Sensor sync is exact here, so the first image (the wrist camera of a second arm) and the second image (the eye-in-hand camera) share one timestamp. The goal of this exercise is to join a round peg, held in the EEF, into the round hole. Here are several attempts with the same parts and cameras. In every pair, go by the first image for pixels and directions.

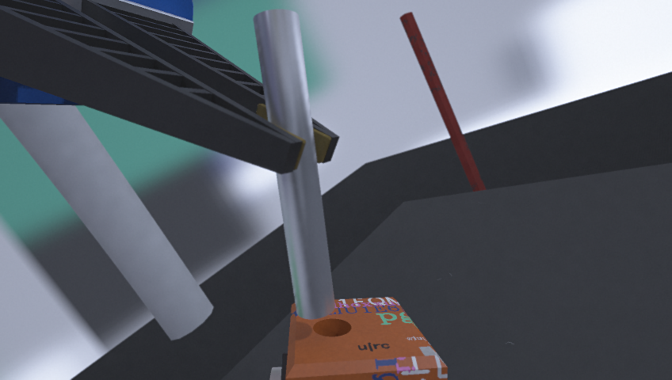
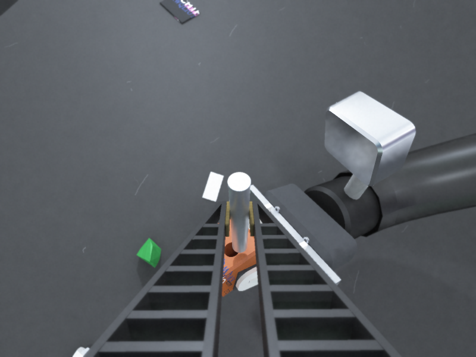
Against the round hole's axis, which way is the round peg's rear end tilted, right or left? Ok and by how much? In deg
left, 7°
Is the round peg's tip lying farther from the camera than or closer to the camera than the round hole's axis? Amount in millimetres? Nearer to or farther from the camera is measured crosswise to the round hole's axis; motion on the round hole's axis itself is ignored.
closer, 5.1 mm
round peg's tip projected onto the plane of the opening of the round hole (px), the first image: (316, 337)

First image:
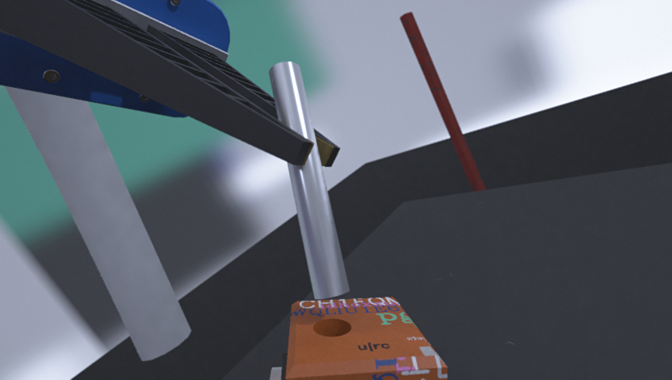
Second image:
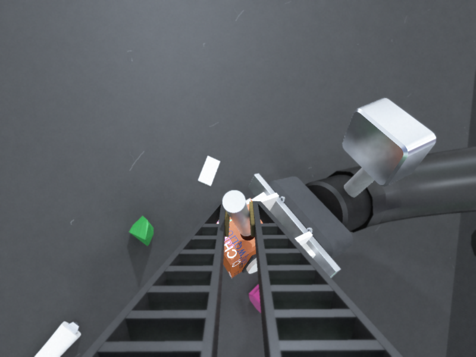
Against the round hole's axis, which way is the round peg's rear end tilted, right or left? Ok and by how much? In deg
left, 12°
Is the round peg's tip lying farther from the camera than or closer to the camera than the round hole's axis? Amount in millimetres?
farther, 1.4 mm
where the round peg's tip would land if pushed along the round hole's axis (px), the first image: (332, 324)

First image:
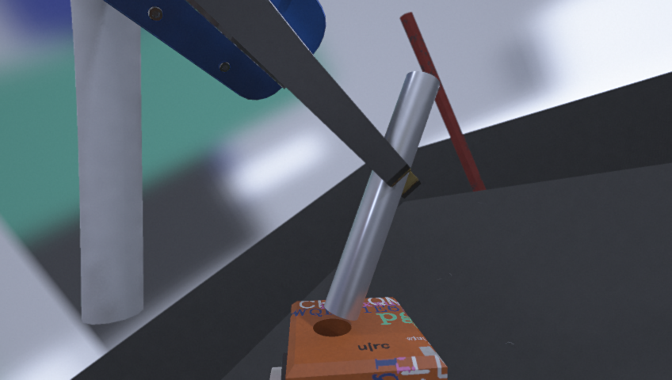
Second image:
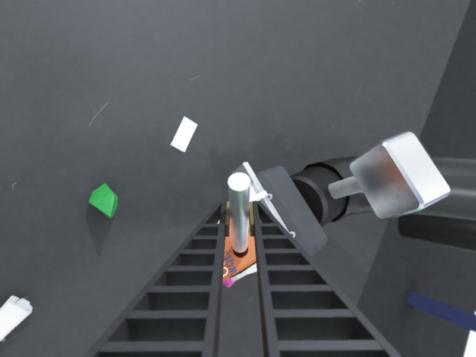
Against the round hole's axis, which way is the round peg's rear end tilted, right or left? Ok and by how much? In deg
right, 20°
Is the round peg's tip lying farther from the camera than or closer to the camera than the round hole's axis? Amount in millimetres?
farther, 0.4 mm
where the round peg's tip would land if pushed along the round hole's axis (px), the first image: (341, 326)

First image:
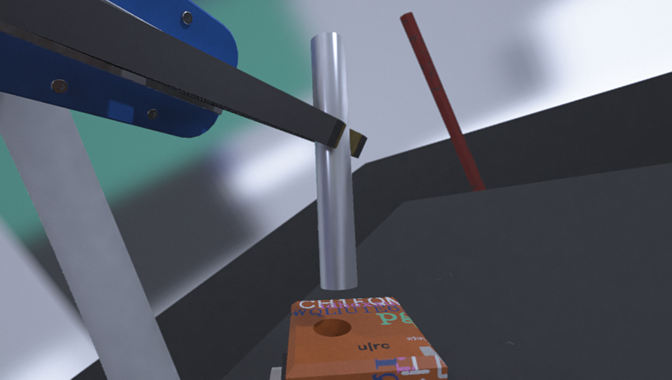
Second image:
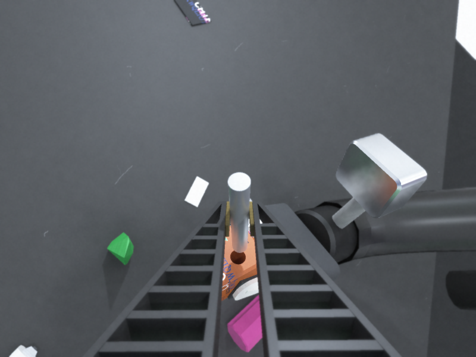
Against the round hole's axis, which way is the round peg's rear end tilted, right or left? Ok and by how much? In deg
left, 2°
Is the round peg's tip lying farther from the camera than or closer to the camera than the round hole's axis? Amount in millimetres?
closer, 0.9 mm
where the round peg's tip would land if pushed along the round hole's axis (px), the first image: (339, 328)

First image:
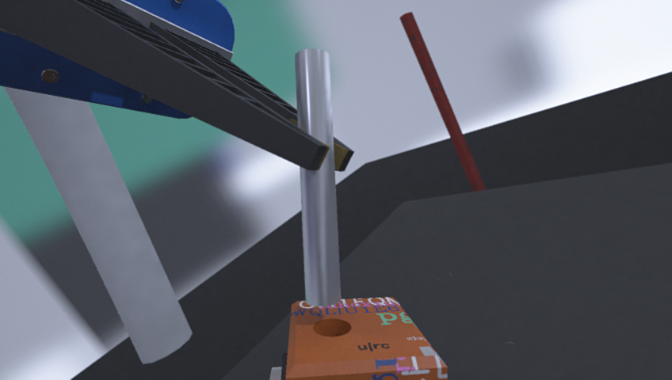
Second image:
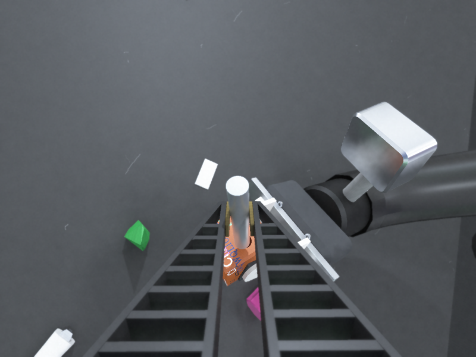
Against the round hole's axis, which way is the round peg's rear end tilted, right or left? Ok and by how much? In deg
left, 2°
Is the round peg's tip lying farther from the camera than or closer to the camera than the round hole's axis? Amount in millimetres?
farther, 2.6 mm
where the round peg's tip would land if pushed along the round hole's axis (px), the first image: (323, 322)
